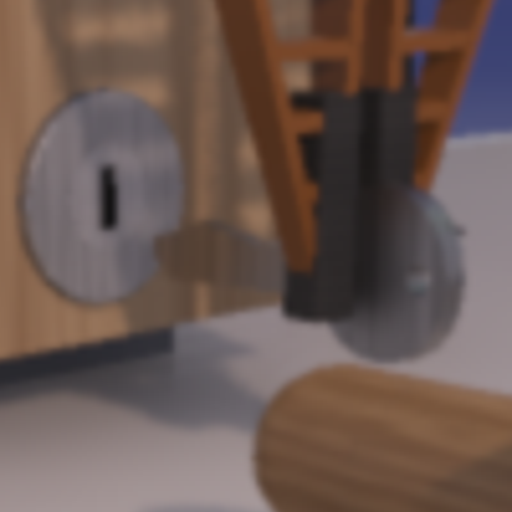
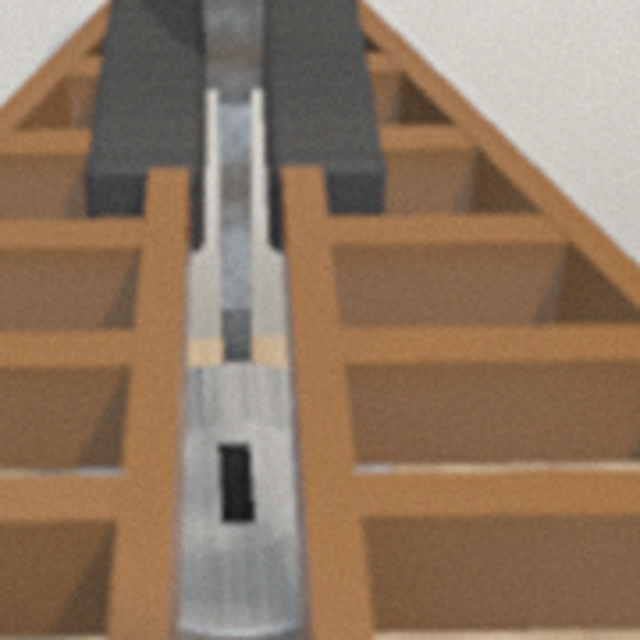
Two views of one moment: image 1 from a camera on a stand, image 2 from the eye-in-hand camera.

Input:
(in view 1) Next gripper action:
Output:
Roll the held object 2° counterclockwise, as seen from its back end. Shift the held object 5.7 mm up in the image and 0.7 mm closer to the camera. Then guide it straight in.
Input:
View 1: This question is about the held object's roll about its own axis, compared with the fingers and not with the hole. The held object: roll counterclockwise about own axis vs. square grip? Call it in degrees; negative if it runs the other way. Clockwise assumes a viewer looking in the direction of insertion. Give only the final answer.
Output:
0
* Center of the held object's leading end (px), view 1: [160, 244]
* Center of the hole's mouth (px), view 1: [108, 197]
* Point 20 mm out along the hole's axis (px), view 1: [206, 208]
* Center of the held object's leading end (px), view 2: [237, 351]
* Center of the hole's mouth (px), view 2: [236, 482]
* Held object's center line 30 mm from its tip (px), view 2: [234, 81]
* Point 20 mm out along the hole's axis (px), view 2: [234, 328]
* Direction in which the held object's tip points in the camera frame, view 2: [0.01, 0.83, 0.56]
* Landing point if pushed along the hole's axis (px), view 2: [237, 432]
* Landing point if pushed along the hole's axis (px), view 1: [107, 238]
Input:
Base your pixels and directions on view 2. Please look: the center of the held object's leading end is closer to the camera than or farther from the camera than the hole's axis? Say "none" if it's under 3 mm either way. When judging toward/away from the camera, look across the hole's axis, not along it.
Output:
Farther
